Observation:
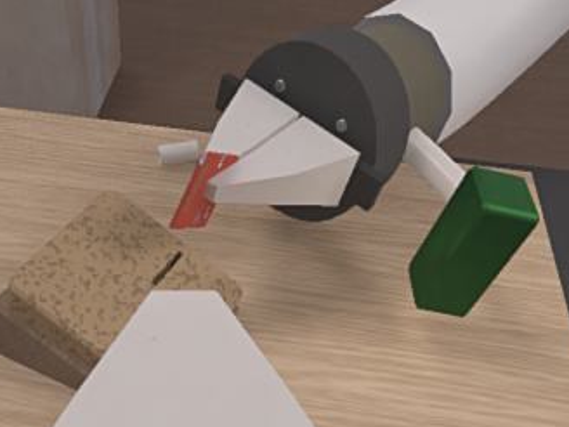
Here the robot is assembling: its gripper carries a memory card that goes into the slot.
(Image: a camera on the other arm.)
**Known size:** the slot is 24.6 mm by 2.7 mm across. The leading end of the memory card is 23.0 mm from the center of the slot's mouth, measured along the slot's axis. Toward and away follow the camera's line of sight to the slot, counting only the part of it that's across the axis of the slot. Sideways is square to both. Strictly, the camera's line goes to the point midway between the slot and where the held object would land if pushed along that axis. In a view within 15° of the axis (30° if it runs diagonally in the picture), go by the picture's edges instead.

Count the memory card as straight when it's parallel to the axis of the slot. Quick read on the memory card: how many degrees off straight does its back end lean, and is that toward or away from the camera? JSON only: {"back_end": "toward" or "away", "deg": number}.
{"back_end": "away", "deg": 26.0}
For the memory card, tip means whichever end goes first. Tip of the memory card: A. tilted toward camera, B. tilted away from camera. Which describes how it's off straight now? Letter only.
A
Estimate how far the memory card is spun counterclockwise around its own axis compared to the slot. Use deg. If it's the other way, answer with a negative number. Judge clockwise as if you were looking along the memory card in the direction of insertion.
-17.8
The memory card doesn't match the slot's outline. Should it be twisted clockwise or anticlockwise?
anticlockwise
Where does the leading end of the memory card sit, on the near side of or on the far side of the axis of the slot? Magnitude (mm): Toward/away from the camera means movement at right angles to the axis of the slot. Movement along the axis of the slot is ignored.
3.7 mm to the far side
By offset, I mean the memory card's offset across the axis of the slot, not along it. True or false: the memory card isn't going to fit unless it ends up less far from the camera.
True
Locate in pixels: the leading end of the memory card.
[186, 227]
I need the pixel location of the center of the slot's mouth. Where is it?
[167, 267]
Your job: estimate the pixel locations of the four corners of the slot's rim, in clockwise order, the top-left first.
[178, 250], [183, 254], [155, 286], [150, 282]
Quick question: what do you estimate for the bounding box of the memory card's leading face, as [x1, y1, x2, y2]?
[168, 225, 204, 229]
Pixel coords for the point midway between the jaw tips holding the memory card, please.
[203, 187]
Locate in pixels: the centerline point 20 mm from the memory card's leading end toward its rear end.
[208, 182]
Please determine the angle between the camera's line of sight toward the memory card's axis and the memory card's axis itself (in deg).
71.8
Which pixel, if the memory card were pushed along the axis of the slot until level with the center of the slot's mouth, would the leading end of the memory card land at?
[168, 260]
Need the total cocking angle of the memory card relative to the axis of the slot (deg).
26.2
